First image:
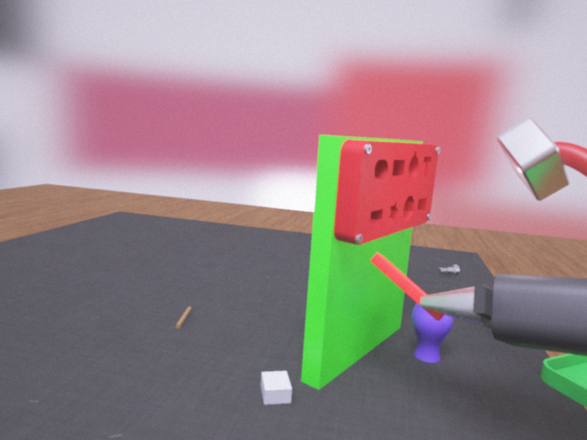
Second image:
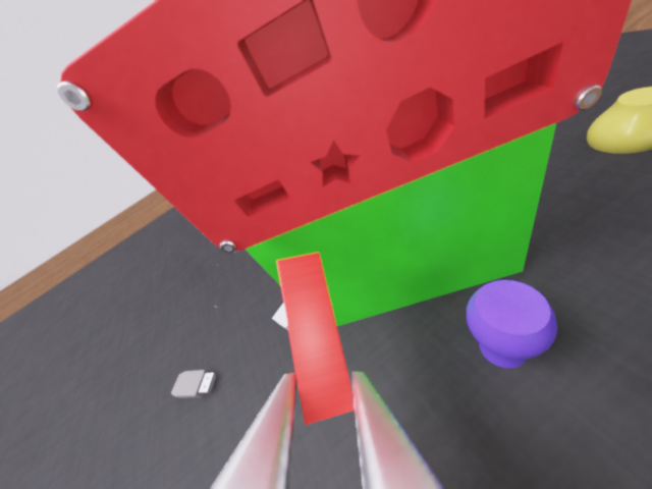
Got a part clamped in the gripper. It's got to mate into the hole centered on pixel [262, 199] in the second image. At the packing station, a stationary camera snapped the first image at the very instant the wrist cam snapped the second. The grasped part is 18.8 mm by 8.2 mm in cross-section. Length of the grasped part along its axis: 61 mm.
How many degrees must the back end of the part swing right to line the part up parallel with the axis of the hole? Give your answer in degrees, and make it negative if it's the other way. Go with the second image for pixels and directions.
-13

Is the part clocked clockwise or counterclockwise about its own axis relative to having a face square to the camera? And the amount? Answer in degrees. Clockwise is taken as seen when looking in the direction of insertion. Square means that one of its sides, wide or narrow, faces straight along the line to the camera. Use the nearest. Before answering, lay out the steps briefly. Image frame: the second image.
Across its tip, its midline runs from (277, 263) to (318, 255)
Square to the camera, that would run from (277, 263) to (318, 254)
So it's rolled about 2° clockwise
Final answer: Clockwise, 2 degrees

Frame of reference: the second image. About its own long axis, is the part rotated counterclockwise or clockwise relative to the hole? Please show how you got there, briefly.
Across its tip, its midline runs from (277, 263) to (318, 255)
Matched to the hole, that would run from (280, 265) to (317, 252)
So it's rolled about 24° clockwise
Final answer: Clockwise

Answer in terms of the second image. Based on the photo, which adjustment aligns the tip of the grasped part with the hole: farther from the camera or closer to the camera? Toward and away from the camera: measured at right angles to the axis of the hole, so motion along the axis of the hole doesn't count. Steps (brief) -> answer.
The second image: tip at (298, 259), hole at (262, 199)
The first image: tip at (376, 258), hole at (376, 216)
Let g be the gap along the axis, d the offset away from the second image's camera, and s the offset to the right in the second image
s ≈ 16.3 mm
In the second image it looks 22.3 mm out along the axis: 0.55 g + 0.83 d - 0.13 s = 22.3
In the first image it looks 5.8 mm out along the axis: 0.9 g - 0.16 d + 0.4 s = 5.8
Solving: g = 4.0 mm, d = 26.8 mm
Final answer: Closer

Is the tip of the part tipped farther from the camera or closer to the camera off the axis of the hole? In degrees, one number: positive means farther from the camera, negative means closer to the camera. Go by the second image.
-25

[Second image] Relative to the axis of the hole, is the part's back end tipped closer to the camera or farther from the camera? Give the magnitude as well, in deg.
Farther, 25 degrees

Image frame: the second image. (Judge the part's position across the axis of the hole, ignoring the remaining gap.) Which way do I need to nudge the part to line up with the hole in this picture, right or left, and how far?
Left, 16.3 mm

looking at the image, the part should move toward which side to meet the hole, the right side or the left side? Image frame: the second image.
the left side

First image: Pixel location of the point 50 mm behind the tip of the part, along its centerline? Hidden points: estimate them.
(429, 305)

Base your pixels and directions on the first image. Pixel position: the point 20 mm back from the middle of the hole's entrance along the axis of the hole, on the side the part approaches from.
(401, 220)

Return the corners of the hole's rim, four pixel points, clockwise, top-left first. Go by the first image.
(370, 211), (383, 208), (381, 220), (369, 223)

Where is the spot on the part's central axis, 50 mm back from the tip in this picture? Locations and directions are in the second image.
(323, 381)

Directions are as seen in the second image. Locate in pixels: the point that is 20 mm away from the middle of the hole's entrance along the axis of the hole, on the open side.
(255, 233)

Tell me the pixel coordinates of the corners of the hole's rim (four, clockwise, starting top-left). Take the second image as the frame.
(233, 200), (278, 179), (290, 198), (247, 217)

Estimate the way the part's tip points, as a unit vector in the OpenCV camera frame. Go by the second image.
[-0.23, -0.91, 0.34]

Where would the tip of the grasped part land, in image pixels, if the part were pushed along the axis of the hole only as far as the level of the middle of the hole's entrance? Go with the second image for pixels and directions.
(298, 252)

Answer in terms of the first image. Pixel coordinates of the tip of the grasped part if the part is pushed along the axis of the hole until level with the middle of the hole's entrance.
(371, 257)
